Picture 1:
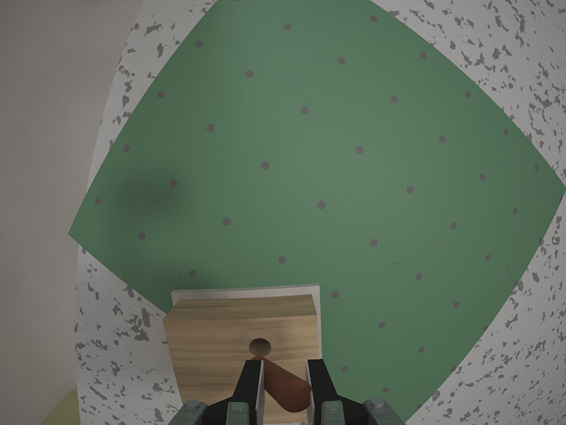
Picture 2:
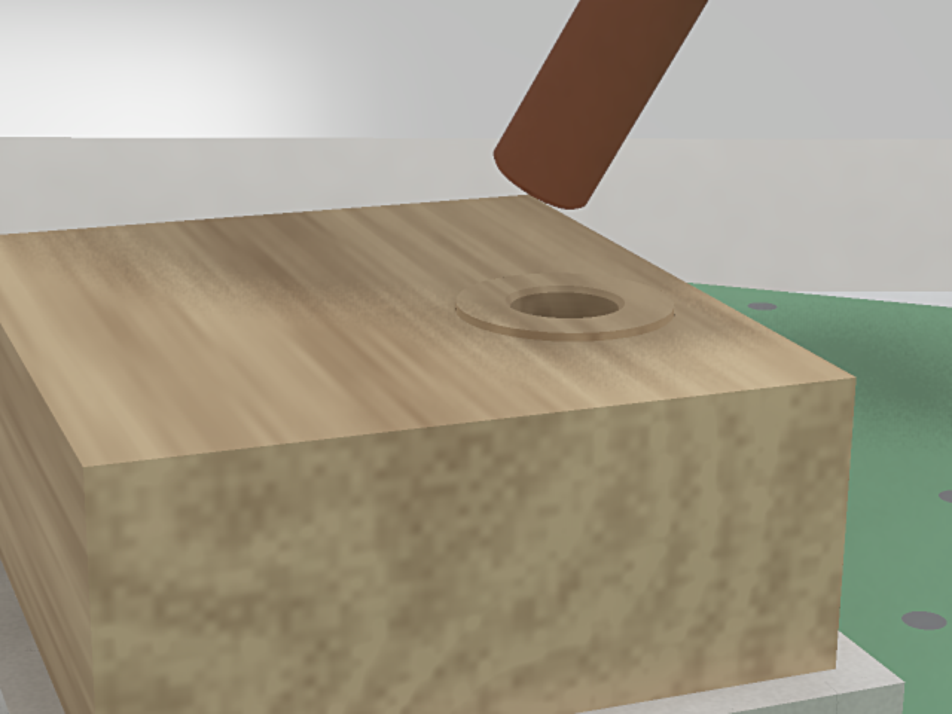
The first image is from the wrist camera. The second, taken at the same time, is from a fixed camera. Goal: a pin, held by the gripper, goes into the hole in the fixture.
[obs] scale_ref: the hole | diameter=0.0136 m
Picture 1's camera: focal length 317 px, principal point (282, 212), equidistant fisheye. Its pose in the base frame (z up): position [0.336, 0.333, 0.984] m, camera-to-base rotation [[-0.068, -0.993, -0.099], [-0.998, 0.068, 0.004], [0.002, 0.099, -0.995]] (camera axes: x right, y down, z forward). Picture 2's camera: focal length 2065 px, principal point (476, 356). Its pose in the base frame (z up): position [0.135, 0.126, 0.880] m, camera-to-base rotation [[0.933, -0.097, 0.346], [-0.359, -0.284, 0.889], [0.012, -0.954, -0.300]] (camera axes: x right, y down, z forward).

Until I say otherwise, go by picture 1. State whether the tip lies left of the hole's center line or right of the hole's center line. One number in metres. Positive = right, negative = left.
0.0005
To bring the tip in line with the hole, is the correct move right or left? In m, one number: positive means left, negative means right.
0.0005
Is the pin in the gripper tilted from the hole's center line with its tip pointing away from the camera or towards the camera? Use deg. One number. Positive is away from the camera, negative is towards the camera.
26.5
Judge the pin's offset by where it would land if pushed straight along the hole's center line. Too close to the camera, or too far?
Too far.
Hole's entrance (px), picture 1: (260, 348)
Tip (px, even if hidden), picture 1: (258, 366)
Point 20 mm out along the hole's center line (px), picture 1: (257, 365)
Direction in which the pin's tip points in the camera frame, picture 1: [-0.25, 0.32, 0.91]
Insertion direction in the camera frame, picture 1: [0.00, -0.10, 1.00]
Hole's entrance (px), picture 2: (564, 301)
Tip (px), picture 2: (536, 182)
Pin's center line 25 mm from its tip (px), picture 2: (639, 7)
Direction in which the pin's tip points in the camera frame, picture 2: [-0.47, 0.80, 0.37]
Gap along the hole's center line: 0.0154 m
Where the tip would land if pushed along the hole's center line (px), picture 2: (534, 303)
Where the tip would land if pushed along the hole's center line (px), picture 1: (260, 353)
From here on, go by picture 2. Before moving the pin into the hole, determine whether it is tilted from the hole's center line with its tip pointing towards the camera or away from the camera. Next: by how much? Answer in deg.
Away, 6.4 degrees
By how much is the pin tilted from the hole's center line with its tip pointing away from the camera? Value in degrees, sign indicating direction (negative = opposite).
6.4
